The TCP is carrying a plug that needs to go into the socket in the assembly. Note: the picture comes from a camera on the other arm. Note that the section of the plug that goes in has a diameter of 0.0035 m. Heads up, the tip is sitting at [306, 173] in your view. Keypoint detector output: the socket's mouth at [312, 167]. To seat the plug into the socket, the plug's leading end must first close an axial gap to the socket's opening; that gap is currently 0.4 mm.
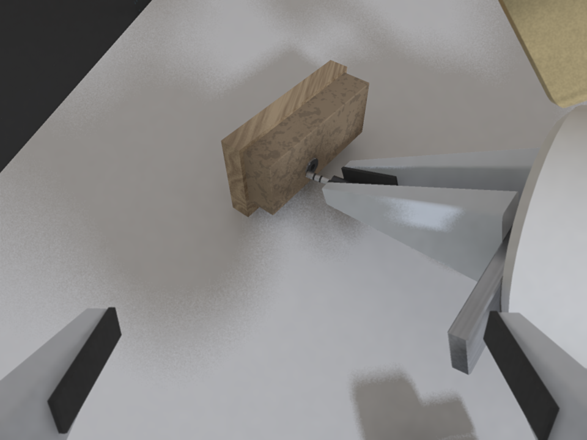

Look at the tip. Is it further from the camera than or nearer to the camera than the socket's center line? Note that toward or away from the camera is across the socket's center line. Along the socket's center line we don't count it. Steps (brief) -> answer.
Tip at [306, 173], socket at [312, 167]
Gap along the axis ≈ 0.4 mm
Pushed straight in, it lands at [305, 173]
Its miss has a component of 3.0 px nearer to the camera
Scale that way ≈ 0.83 px/mm
Offset = 3.0 / 0.83 = 3.6 mm
So: nearer

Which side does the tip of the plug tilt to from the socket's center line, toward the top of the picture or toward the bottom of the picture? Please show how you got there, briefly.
Tip at [306, 173]
10 mm back along its center line: [324, 180]
If it were straight, that would be at [322, 182]
The difference has a component of 2.8 px toward the top of the picture
At about 2.04 px/mm, that's 2.8 / 2.04 = 1.4 mm
Its back end leans asin(1.4 / 10) = 8° that way, so its tip points toward the bottom of the picture
So: down
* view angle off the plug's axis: 71°
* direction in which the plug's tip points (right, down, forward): [-0.88, -0.37, 0.31]
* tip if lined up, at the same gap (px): [313, 167]
